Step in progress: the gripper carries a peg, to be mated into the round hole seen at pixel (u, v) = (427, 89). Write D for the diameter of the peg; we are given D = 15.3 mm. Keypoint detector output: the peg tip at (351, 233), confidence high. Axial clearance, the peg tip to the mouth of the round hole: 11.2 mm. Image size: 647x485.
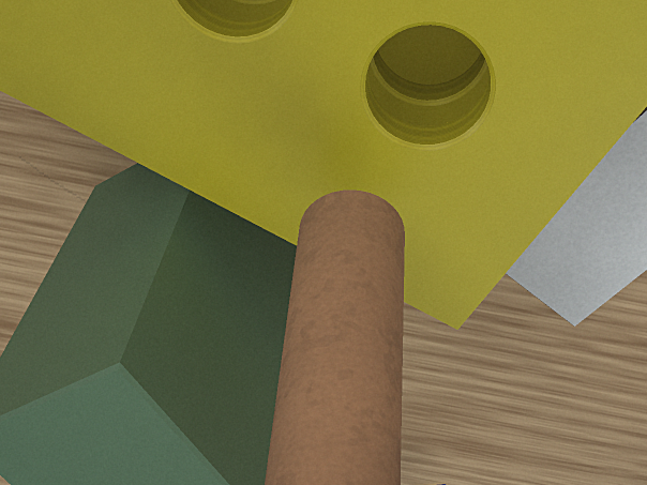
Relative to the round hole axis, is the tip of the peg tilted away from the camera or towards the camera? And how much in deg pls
towards, 6°
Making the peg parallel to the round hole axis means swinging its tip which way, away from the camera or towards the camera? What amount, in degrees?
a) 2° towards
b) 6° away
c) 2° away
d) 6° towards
b
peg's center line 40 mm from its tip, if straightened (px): (324, 420)
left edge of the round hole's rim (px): (365, 83)
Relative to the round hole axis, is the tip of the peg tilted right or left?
left
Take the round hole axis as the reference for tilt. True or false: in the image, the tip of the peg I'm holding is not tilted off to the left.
False
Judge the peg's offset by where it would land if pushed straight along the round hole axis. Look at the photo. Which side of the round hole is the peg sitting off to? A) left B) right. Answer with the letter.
A
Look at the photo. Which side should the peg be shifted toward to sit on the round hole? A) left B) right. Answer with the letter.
B
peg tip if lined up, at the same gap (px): (425, 124)
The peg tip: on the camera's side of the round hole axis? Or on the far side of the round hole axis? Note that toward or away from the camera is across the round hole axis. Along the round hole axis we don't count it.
far side
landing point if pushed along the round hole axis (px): (357, 194)
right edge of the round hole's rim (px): (490, 95)
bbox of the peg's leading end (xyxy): [299, 190, 404, 273]
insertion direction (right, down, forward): [0.09, -0.65, 0.76]
